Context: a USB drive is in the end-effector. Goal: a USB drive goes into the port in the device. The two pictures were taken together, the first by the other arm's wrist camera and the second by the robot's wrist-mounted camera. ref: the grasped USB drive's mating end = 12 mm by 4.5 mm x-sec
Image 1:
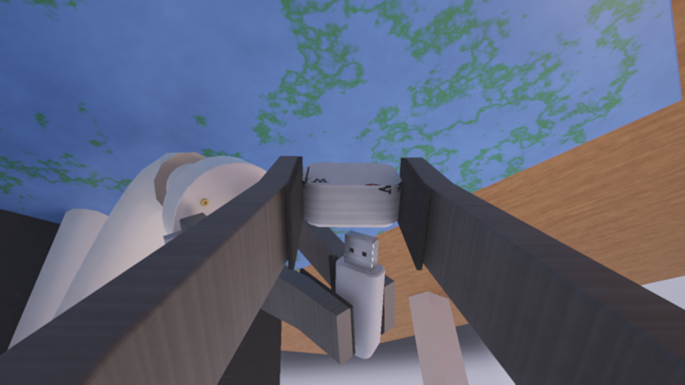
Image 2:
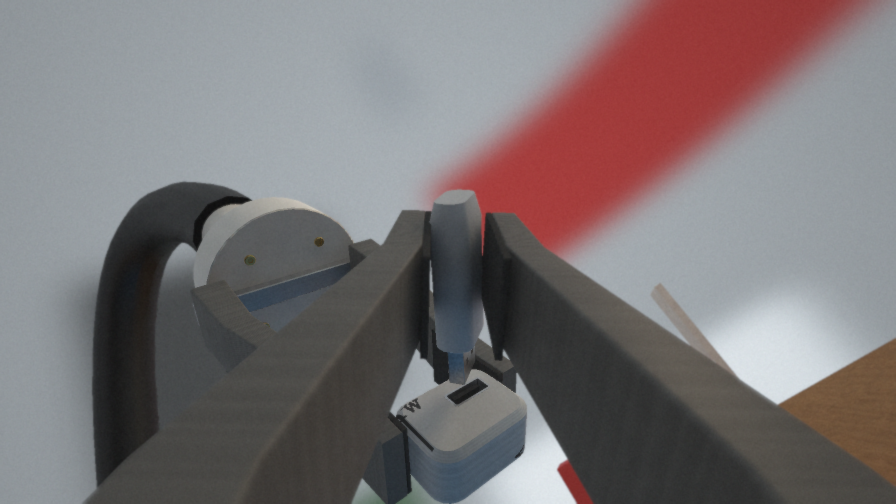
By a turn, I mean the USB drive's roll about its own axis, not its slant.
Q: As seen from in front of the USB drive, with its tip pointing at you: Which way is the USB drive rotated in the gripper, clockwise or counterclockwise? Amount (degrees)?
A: counterclockwise, 18.7 degrees
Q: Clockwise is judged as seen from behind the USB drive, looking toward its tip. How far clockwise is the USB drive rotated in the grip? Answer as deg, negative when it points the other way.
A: 18.7
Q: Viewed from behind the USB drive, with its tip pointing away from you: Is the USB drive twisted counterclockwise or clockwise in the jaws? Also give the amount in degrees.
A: clockwise, 18.7 degrees
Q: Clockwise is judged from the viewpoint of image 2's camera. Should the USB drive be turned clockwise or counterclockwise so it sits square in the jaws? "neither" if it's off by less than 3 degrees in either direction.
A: counterclockwise
